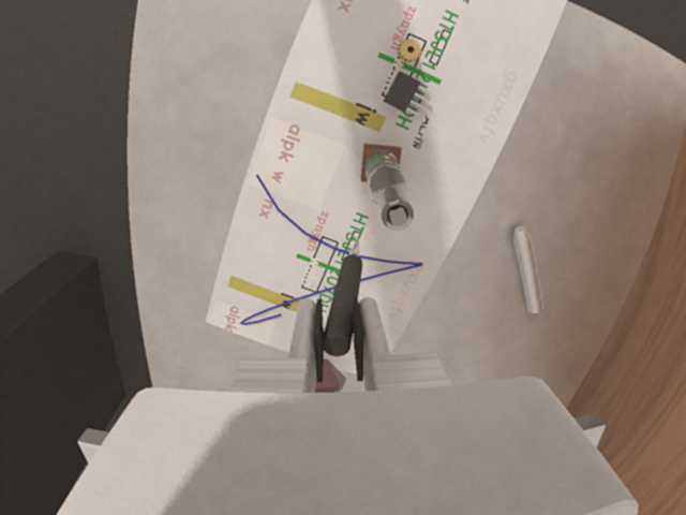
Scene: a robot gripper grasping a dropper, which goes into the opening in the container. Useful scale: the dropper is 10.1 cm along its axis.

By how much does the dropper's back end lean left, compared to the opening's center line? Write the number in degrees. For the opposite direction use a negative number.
5
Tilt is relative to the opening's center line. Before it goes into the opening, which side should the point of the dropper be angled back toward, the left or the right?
It should be angled back toward the left.
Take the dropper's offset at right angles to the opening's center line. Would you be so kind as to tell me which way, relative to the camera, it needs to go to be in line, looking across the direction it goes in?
Toward the camera
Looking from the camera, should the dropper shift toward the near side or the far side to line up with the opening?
Near side
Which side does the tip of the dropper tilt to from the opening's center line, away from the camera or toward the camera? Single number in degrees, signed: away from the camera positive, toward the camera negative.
1
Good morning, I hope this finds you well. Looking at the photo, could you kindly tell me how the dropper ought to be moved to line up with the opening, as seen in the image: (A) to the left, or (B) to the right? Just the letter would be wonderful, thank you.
B
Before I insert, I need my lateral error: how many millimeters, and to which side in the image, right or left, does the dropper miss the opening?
25.2 mm, left
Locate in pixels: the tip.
[357, 238]
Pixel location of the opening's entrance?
[397, 215]
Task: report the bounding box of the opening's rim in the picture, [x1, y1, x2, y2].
[386, 204, 409, 226]
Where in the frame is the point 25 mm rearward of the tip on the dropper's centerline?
[354, 256]
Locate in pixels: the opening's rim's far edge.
[399, 226]
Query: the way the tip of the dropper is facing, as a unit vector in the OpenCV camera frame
[0.11, -0.41, 0.90]
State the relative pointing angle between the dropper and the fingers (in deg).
12
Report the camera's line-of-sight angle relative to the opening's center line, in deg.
20
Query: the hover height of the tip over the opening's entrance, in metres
0.0085
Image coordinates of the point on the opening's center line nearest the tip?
[399, 220]
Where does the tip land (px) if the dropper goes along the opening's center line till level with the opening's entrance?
[357, 232]
